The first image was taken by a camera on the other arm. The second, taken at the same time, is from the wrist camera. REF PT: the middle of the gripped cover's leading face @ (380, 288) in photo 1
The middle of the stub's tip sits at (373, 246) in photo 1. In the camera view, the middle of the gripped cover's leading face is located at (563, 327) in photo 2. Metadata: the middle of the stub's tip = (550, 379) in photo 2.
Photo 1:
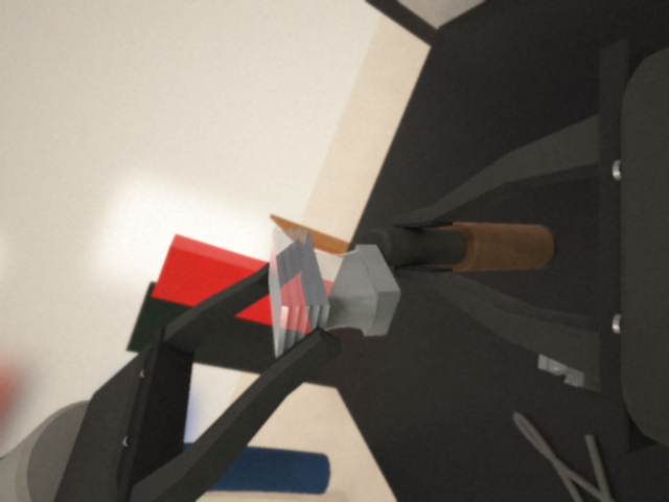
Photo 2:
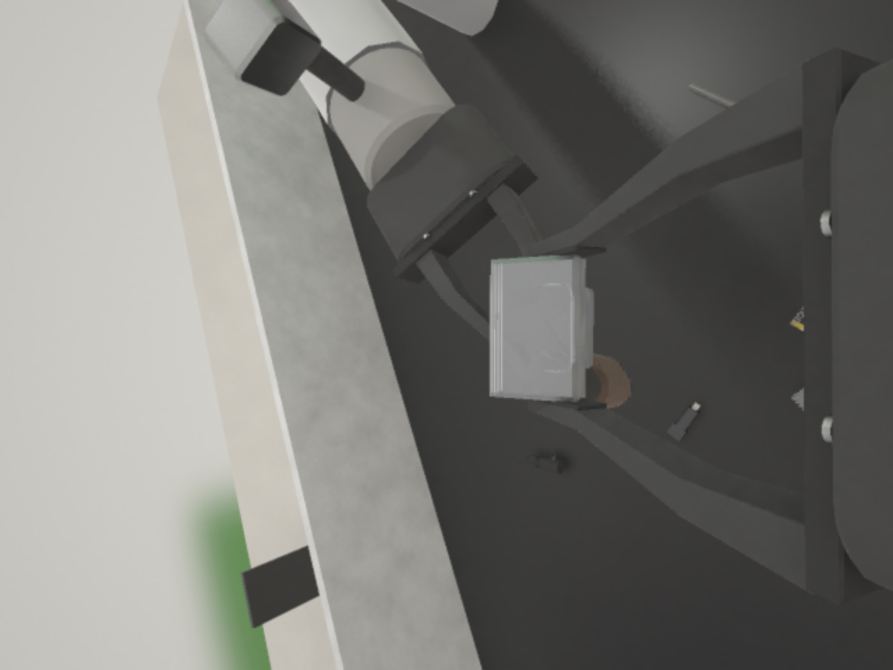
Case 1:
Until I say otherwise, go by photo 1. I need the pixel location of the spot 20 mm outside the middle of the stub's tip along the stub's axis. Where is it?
(335, 246)
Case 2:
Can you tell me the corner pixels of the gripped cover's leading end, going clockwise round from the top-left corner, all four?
(376, 243), (402, 292), (385, 336), (364, 284)
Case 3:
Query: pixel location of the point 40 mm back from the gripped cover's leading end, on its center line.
(290, 290)
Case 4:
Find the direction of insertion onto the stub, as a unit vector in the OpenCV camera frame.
[0.92, 0.00, 0.39]
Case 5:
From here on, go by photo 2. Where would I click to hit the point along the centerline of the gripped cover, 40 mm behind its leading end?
(536, 328)
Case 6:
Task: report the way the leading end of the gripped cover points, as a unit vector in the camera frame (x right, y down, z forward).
[0.46, -0.01, 0.89]
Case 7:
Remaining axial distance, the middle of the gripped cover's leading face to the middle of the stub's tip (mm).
4.2 mm
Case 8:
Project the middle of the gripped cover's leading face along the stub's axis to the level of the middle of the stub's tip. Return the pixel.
(566, 328)
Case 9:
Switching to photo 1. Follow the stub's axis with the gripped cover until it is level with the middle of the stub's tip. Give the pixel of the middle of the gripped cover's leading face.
(389, 287)
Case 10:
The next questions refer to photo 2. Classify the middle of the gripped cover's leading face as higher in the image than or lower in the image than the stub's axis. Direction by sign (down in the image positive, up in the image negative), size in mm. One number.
-23.1
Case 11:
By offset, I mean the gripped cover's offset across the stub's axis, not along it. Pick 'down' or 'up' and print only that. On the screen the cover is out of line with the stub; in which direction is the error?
up
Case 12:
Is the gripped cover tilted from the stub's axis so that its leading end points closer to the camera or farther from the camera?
Farther
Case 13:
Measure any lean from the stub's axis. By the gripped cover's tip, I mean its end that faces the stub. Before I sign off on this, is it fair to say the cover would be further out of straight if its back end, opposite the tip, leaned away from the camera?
No
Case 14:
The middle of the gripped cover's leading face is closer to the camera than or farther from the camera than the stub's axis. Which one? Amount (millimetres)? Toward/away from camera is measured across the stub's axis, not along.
Closer, 2.8 mm
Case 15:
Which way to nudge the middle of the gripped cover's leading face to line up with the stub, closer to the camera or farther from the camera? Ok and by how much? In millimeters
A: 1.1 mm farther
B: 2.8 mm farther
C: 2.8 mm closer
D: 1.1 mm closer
B
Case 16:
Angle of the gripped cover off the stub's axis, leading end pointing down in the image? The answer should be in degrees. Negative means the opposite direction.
-6
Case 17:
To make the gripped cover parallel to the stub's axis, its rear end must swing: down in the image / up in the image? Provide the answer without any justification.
Up
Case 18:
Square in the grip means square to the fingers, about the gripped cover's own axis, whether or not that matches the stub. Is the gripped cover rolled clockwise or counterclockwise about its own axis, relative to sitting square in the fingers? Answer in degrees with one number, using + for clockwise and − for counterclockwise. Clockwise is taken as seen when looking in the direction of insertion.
1
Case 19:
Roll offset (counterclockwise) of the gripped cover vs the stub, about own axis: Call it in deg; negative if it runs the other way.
-35
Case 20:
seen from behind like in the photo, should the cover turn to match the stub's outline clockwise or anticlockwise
anticlockwise
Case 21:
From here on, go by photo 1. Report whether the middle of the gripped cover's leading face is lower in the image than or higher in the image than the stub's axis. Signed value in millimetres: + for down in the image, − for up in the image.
19.1
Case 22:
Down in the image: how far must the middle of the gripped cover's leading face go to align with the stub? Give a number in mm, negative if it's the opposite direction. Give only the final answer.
-19.1
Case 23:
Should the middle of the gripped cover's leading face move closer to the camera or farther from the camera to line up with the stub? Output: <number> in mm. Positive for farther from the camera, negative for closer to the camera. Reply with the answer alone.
13.3
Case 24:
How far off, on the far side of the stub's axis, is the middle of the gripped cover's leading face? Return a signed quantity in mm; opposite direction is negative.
-13.3
